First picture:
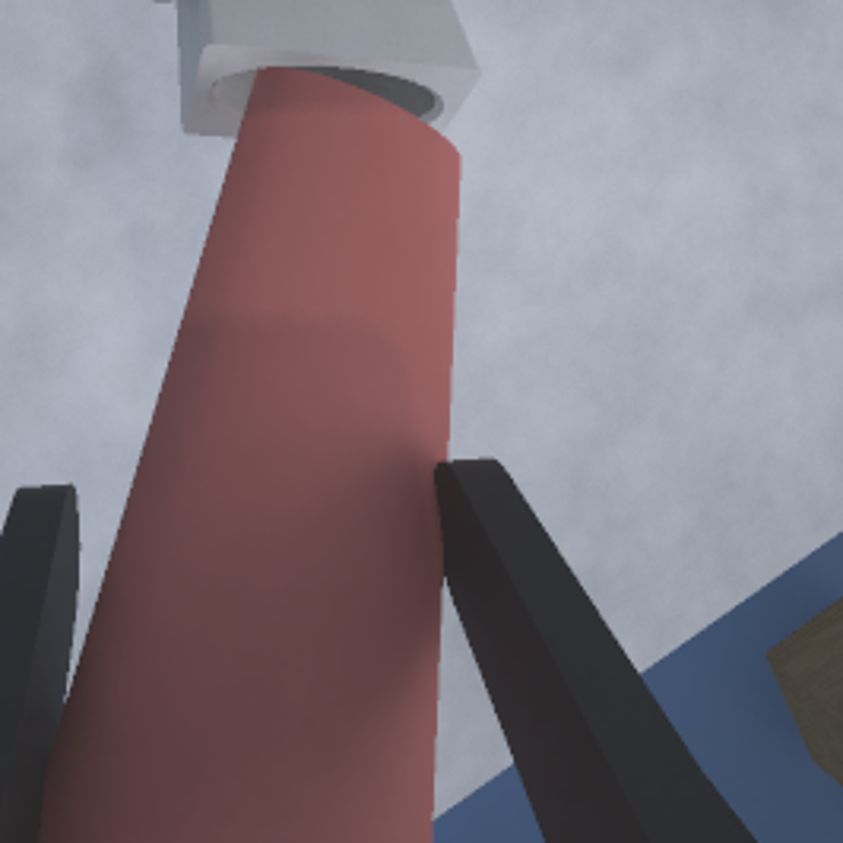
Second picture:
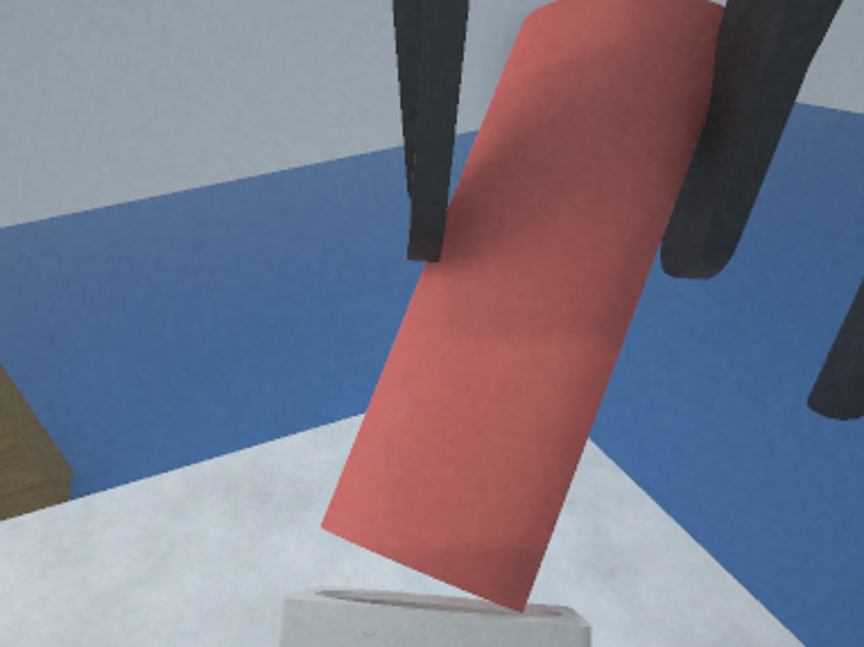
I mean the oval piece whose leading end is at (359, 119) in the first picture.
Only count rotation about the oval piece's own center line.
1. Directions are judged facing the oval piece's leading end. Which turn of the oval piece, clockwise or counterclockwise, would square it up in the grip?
clockwise
